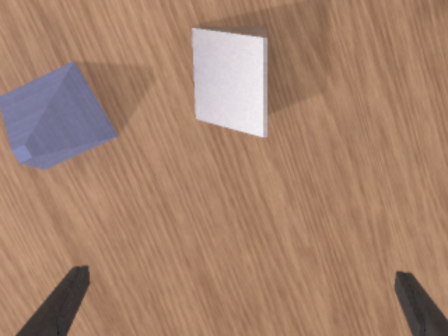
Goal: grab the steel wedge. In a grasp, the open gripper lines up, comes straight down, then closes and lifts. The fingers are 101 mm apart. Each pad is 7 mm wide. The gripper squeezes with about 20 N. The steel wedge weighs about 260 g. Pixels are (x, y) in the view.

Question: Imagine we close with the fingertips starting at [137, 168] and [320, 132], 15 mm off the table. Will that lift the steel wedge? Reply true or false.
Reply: false
